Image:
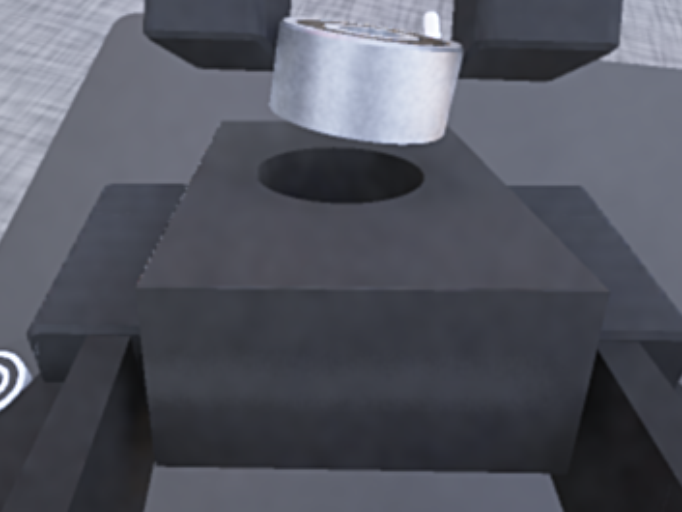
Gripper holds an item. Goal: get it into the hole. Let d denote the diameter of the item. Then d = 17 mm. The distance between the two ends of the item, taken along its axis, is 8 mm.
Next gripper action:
Swing the item's tail end 8 degrees left, pivoting on its leading end. Move the item 1.5 mm left and 1.1 mm away from the camera. Then slide it straight in.
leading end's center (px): [355, 115]
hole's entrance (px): [338, 171]
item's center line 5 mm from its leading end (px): [365, 64]
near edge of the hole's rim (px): [336, 203]
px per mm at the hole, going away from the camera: 3.2
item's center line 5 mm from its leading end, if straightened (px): [357, 64]
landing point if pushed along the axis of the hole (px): [353, 175]
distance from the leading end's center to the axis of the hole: 1.9 mm
